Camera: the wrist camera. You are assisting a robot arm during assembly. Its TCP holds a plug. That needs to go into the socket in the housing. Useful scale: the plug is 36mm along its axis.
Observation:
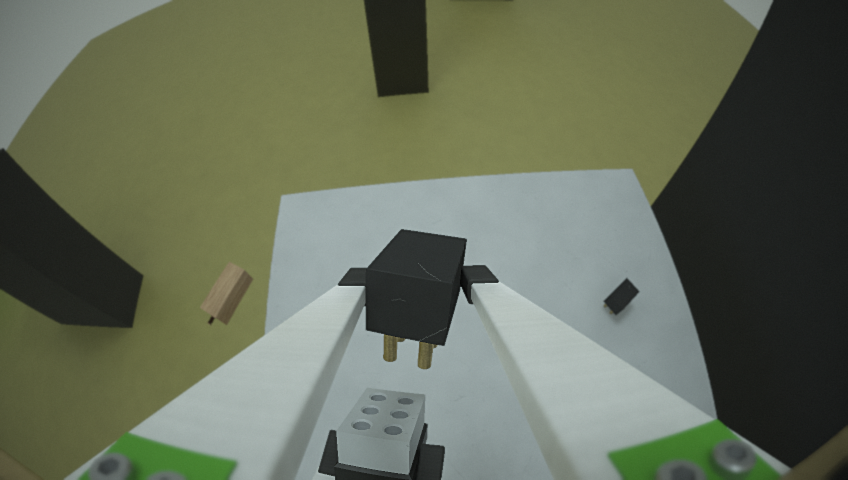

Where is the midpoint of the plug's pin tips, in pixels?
(415, 341)
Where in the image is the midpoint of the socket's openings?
(385, 411)
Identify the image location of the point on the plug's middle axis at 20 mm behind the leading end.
(419, 294)
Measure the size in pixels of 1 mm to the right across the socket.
2.5
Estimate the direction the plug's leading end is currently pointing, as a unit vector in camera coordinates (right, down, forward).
[-0.08, 0.93, 0.35]
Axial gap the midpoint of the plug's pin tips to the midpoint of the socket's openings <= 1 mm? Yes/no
no
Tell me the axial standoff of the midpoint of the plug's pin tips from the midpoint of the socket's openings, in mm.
31
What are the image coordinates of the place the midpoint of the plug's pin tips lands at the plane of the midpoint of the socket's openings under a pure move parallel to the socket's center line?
(412, 414)
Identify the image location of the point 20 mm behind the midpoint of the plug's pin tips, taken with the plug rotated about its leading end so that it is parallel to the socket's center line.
(416, 288)
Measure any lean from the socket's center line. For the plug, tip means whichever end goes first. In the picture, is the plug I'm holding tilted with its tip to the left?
Yes
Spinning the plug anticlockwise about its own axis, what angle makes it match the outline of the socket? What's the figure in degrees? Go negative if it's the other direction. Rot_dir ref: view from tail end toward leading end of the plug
2.9
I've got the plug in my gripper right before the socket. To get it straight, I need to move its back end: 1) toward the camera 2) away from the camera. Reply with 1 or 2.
2
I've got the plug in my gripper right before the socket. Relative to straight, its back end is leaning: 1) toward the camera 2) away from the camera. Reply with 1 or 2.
1
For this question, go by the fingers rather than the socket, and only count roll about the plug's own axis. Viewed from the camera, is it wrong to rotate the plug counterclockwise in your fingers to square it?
No
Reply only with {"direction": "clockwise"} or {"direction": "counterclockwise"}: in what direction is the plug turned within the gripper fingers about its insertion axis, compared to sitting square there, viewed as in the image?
{"direction": "clockwise"}
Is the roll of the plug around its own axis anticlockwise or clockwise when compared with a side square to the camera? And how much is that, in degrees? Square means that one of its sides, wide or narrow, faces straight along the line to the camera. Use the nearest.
10.7° clockwise
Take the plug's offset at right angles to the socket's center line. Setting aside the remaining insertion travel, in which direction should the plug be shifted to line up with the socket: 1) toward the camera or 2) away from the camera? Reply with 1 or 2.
2
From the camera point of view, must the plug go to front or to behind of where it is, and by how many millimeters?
To behind, 2 mm
